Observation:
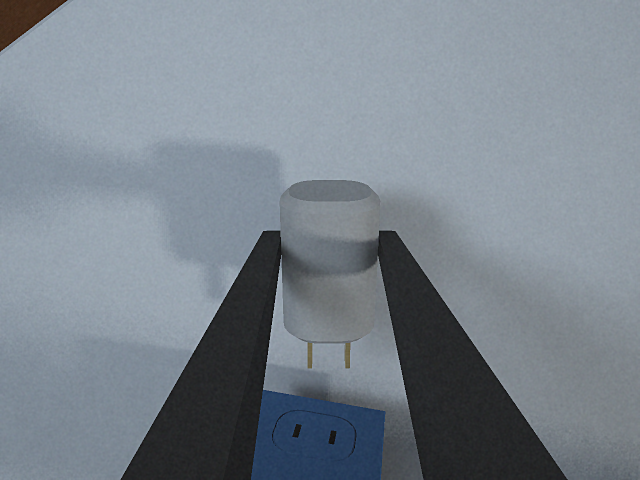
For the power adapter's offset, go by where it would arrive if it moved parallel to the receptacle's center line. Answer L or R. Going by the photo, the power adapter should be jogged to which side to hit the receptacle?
L
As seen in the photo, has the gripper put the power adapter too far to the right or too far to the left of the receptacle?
It has put it too far to the right.
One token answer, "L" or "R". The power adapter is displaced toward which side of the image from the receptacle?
R
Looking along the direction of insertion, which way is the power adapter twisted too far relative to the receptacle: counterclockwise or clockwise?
counterclockwise
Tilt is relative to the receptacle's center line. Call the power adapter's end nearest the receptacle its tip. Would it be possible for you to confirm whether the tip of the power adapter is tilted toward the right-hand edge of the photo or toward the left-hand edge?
It is tilted toward the right-hand edge.
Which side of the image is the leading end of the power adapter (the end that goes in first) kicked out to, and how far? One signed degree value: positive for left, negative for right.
-5°
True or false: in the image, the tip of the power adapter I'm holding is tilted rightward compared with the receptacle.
True
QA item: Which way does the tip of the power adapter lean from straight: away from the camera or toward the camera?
The tip leans 4° away from the camera.
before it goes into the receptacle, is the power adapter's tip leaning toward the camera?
no
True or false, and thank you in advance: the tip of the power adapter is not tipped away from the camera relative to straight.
False
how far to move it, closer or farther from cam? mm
closer, 5 mm
